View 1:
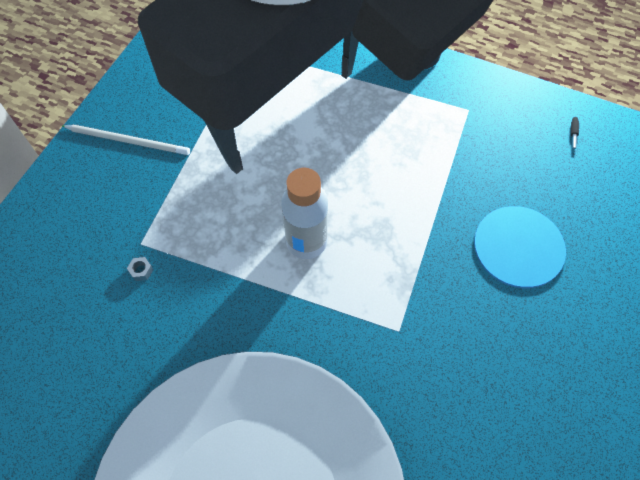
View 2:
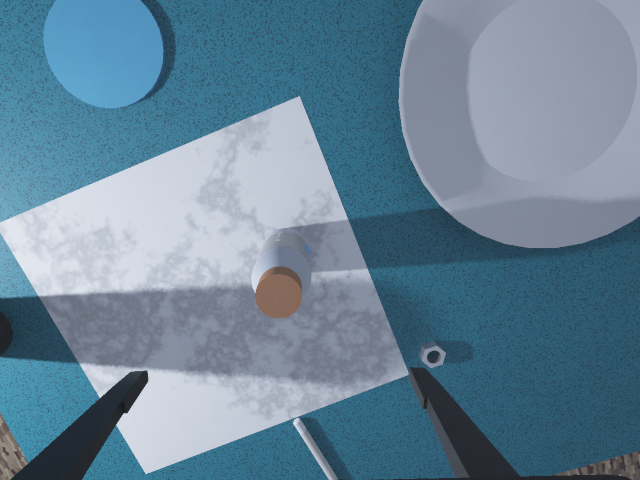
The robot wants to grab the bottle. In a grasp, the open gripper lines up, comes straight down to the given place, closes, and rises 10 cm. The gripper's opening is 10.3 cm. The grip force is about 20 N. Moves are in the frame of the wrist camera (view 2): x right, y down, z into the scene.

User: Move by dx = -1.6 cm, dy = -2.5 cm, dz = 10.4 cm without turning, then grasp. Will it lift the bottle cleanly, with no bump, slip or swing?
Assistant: Yes

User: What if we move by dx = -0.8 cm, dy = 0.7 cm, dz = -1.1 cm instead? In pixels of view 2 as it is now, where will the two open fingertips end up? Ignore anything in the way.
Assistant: (112, 405) and (392, 401)

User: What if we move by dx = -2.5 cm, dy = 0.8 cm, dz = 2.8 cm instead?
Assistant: (118, 373) and (342, 370)
